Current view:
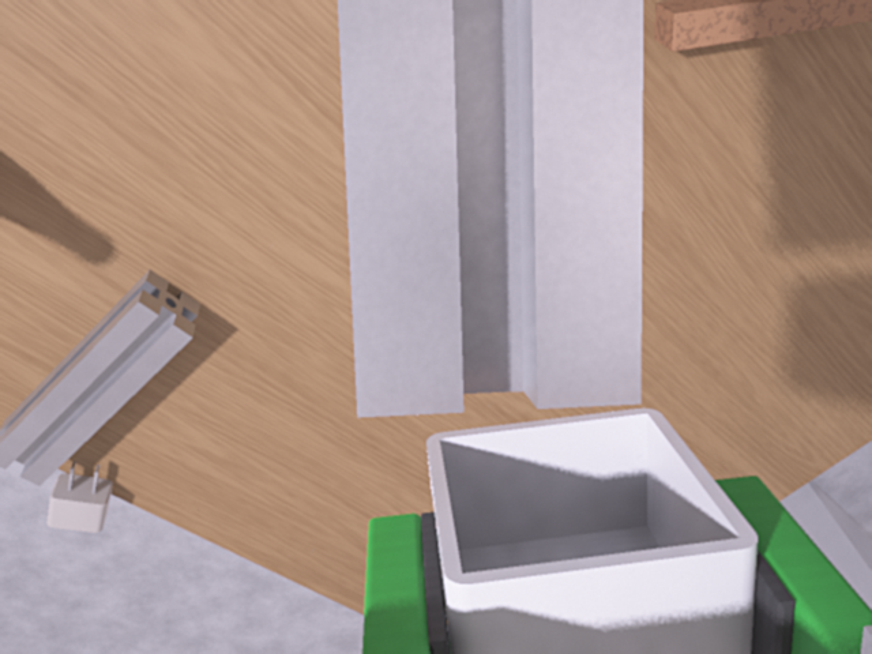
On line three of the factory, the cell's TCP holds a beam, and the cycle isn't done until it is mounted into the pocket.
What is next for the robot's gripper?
Swing the beam's tail end 3 degrees to the left and 12 degrees toward the viewer, pivoting on its leading end. Shift the beam 10.1 mm to the right and 0.9 mm away from the viewer. Then guide it straight in.
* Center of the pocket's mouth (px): (568, 481)
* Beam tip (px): (483, 380)
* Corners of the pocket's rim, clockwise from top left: (439, 439), (647, 413), (740, 537), (462, 573)
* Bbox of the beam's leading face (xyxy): [357, 354, 640, 417]
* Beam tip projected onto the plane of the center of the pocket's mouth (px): (491, 488)
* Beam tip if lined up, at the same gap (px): (564, 373)
